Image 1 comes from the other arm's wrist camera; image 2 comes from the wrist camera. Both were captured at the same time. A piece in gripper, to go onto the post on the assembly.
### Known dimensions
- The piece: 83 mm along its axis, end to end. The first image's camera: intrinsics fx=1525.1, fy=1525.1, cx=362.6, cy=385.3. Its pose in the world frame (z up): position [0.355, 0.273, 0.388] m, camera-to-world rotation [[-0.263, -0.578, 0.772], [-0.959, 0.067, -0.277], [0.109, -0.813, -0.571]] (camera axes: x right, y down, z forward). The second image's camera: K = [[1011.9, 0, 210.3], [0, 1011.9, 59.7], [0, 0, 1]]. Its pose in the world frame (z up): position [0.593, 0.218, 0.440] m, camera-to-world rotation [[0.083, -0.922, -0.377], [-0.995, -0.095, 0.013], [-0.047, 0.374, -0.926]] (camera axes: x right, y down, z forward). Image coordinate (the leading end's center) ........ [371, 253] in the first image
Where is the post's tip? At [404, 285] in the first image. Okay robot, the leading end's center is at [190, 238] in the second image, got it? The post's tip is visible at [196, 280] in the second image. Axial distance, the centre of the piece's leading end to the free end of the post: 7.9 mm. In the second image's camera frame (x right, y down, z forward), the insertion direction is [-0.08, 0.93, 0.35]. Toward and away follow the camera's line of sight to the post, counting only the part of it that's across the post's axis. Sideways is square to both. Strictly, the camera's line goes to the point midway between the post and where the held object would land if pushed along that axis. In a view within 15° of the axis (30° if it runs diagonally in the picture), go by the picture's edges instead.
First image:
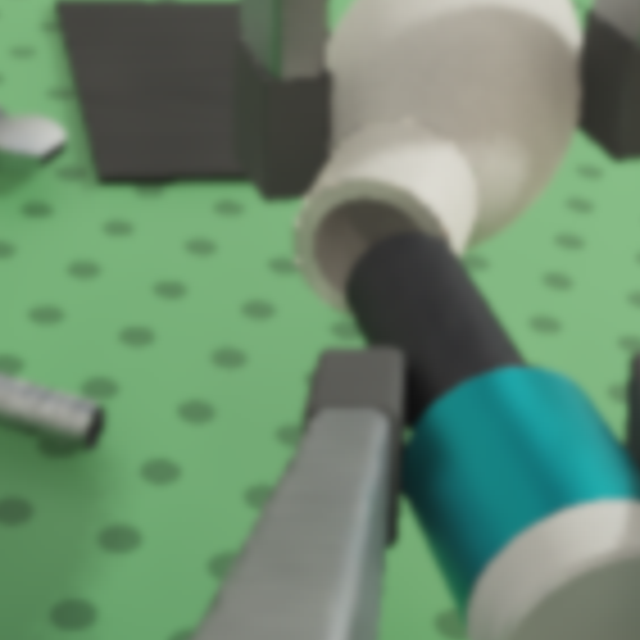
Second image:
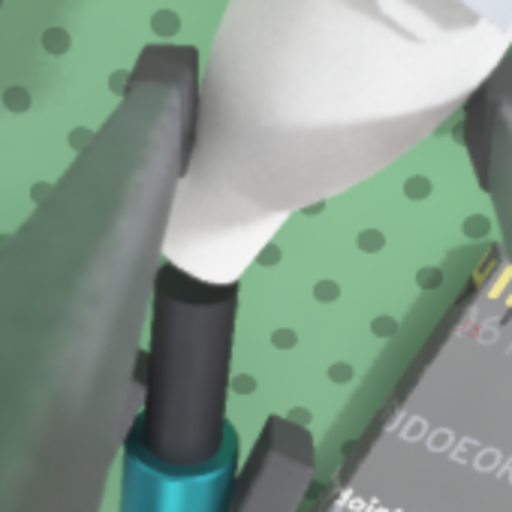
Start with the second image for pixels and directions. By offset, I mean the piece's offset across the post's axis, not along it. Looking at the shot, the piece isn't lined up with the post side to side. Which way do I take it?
Right

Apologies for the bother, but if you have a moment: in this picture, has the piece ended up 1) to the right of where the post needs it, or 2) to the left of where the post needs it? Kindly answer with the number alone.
2

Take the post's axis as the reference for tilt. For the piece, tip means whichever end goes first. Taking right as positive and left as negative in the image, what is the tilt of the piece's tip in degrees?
-29°

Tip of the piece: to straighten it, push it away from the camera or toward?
Toward

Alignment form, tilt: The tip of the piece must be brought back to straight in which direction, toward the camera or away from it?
The tip must be brought back 3° toward the camera.

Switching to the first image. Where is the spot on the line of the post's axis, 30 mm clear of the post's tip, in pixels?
[338, 170]

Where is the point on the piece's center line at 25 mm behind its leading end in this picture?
[415, 163]

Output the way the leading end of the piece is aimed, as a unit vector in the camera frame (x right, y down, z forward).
[-0.24, 0.54, -0.81]

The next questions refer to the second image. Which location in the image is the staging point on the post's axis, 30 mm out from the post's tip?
[212, 116]

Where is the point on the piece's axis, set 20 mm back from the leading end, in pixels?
[260, 149]

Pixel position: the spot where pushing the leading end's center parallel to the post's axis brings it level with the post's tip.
[187, 279]

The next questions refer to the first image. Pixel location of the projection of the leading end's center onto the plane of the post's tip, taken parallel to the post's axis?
[390, 287]

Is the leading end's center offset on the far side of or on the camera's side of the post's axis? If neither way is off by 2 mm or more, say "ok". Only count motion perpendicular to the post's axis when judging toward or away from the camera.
ok

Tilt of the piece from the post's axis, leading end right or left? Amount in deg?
26° left

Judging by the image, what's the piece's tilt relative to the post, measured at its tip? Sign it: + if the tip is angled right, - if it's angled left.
-26°

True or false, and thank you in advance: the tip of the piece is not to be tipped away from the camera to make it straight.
False

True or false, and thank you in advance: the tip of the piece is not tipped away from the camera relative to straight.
True
